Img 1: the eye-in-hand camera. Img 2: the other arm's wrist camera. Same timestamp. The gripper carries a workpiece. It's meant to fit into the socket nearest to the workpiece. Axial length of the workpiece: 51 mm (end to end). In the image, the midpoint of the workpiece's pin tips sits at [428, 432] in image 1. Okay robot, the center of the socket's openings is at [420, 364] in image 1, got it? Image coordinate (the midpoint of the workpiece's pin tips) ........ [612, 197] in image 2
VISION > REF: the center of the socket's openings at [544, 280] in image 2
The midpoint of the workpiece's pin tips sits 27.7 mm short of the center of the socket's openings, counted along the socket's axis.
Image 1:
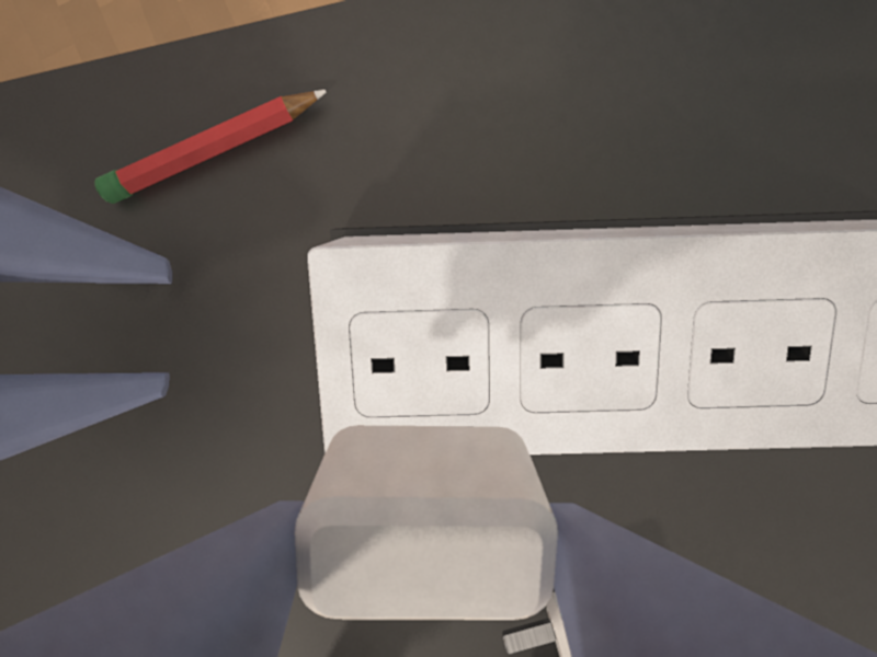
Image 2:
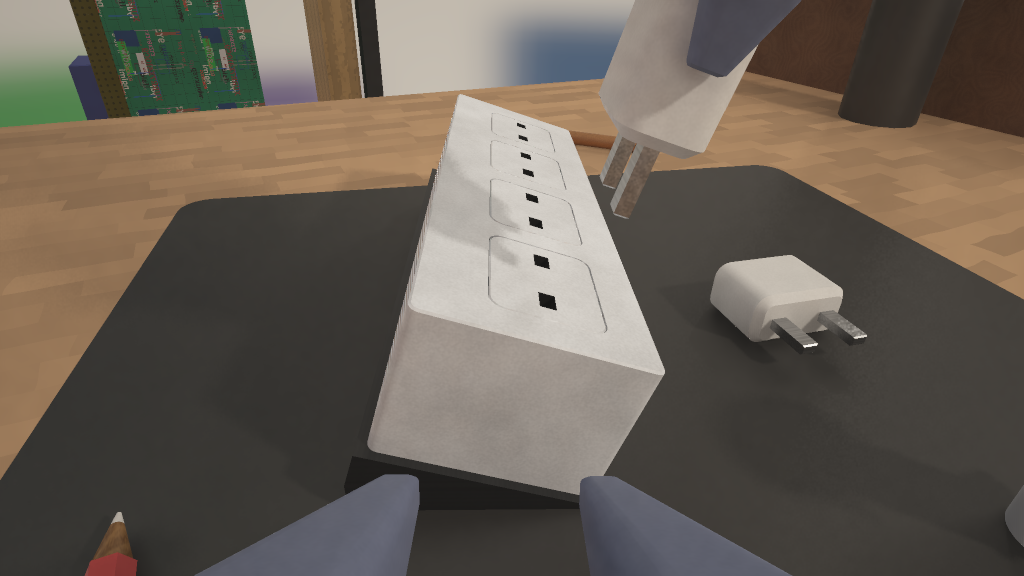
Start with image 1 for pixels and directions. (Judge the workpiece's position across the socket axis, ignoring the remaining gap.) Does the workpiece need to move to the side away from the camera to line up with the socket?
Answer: No

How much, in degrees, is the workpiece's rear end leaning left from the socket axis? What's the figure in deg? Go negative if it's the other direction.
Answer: -1

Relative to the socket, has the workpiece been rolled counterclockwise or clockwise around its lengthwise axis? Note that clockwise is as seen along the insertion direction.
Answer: clockwise

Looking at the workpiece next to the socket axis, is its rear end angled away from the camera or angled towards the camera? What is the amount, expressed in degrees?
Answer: 0 degrees
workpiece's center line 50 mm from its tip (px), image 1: [426, 567]
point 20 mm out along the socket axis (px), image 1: [417, 387]
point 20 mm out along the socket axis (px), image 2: [570, 217]
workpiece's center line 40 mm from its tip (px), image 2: [681, 41]
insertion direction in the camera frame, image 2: [-0.32, 0.82, 0.48]
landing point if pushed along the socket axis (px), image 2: [573, 283]
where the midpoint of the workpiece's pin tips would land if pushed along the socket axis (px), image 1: [430, 393]
